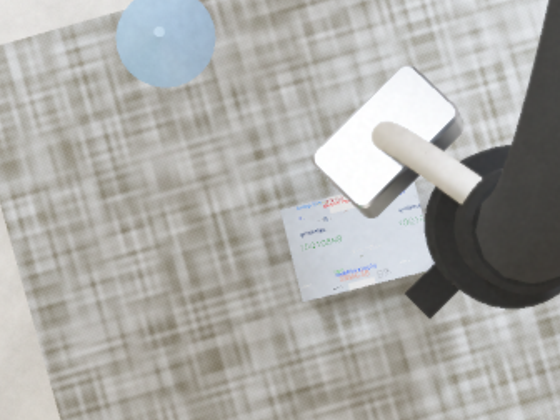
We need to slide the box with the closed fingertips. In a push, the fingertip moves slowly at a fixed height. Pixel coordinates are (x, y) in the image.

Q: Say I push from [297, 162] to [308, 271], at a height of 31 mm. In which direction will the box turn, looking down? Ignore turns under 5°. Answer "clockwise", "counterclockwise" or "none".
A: counterclockwise
